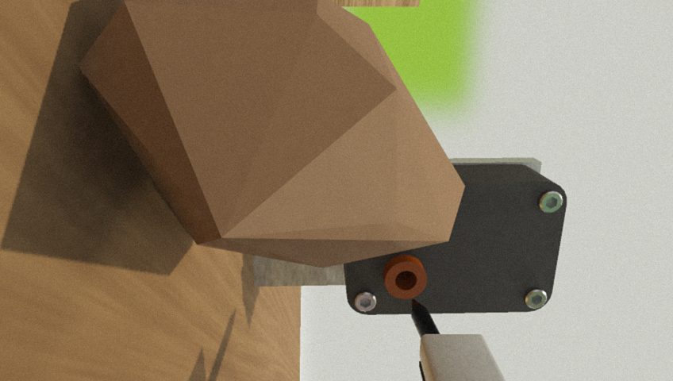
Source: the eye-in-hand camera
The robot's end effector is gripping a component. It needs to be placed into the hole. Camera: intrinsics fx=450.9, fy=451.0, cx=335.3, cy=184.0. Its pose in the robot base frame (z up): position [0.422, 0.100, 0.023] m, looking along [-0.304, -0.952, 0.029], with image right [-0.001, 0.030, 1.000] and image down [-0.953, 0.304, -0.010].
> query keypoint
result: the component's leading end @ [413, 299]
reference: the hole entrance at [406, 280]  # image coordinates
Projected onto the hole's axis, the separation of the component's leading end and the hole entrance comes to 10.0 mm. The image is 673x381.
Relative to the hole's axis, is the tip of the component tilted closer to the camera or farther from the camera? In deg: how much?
1 degree farther
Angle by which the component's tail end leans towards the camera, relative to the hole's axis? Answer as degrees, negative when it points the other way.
1
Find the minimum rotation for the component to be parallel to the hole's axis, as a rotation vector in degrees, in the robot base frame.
[-3, 0, 2]
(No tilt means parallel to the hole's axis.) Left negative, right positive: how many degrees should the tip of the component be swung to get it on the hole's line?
3°
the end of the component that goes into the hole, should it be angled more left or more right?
right
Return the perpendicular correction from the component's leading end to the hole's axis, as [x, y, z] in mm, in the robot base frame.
[0.0, 0.0, -0.1]
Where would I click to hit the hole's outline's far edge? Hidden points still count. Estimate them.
[409, 289]
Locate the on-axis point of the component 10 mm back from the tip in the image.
[423, 321]
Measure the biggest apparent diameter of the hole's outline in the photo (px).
22
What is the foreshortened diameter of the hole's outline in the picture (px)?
19
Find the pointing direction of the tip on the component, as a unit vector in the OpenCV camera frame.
[-0.08, -0.27, 0.96]
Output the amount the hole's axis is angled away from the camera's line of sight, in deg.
31
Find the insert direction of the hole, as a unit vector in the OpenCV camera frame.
[-0.03, -0.30, 0.95]
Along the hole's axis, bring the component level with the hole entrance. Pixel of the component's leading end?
[406, 280]
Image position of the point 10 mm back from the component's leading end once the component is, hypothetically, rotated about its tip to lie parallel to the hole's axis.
[421, 322]
